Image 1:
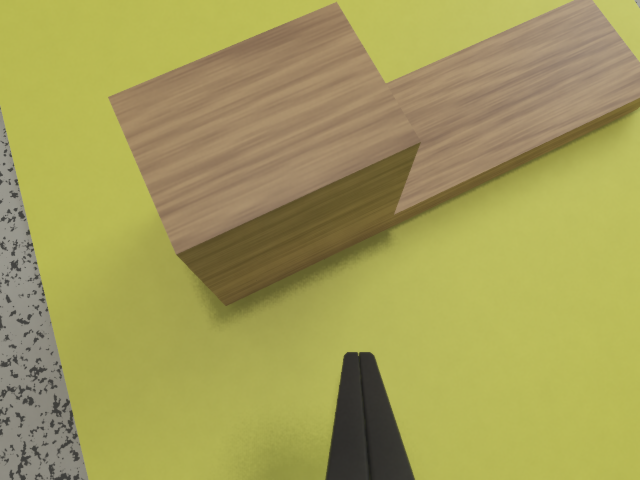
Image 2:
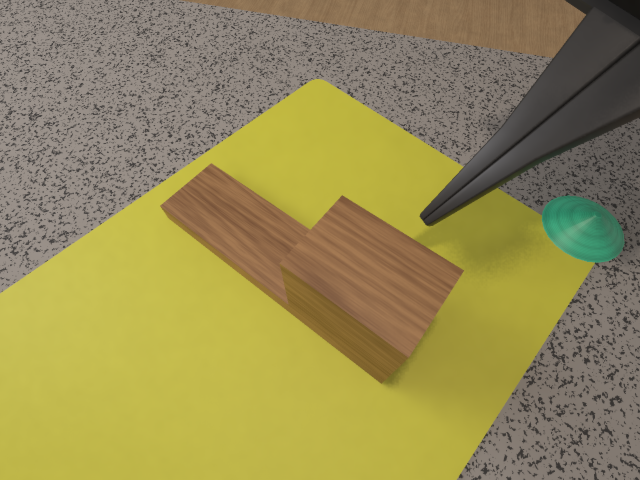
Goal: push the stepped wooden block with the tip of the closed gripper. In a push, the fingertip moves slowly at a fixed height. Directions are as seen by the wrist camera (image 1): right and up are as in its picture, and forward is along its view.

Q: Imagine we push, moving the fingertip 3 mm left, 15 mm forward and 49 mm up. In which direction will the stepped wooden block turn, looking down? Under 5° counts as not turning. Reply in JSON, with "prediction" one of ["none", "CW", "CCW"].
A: {"prediction": "none"}

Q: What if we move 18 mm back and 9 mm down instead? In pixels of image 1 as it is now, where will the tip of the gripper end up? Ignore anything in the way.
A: [363, 411]

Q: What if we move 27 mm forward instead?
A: [352, 340]

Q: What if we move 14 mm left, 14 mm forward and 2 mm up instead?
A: [309, 343]

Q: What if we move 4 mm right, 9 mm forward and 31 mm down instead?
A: [370, 457]

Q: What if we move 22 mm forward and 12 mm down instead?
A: [353, 381]

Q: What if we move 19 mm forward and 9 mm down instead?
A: [354, 375]
